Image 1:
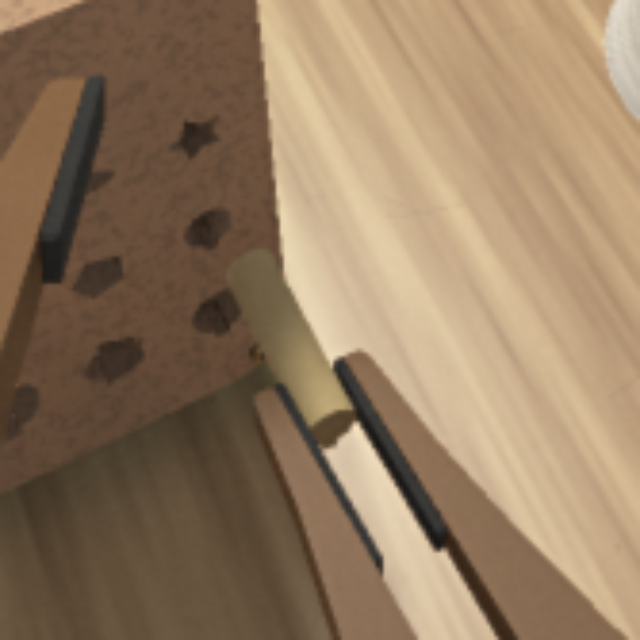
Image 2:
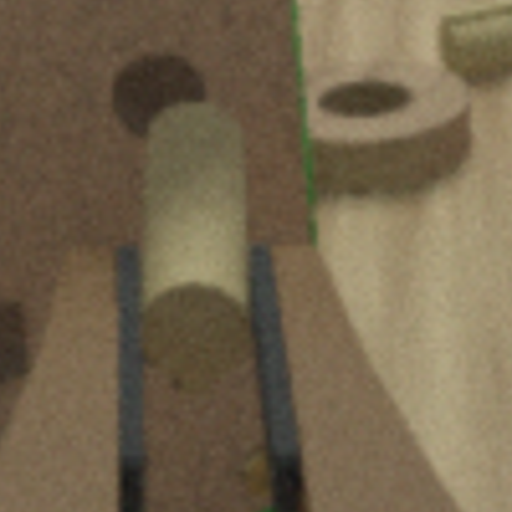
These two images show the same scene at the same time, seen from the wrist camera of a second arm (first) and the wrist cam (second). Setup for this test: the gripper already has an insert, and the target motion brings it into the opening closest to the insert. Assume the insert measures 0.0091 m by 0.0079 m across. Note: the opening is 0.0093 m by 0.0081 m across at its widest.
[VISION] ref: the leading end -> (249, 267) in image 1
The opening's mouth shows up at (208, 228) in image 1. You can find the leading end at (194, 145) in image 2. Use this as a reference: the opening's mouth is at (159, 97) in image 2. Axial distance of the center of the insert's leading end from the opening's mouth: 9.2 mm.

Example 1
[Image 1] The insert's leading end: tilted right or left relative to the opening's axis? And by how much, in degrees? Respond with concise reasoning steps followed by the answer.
Leading end at (249, 267)
20 mm back along its center line: (304, 374)
If it were straight, that would be at (309, 368)
The difference has a component of 7.0 px left
At about 7.08 px/mm, that's 7.0 / 7.08 = 1.0 mm
Its tail end leans asin(1.0 / 20) = 3° that way, so its leading end points right
Answer: 3 deg right
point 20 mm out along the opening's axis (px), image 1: (264, 325)
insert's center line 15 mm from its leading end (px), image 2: (194, 235)
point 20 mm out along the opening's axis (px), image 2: (164, 196)
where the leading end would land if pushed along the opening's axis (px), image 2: (190, 102)
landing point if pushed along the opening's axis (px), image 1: (224, 224)
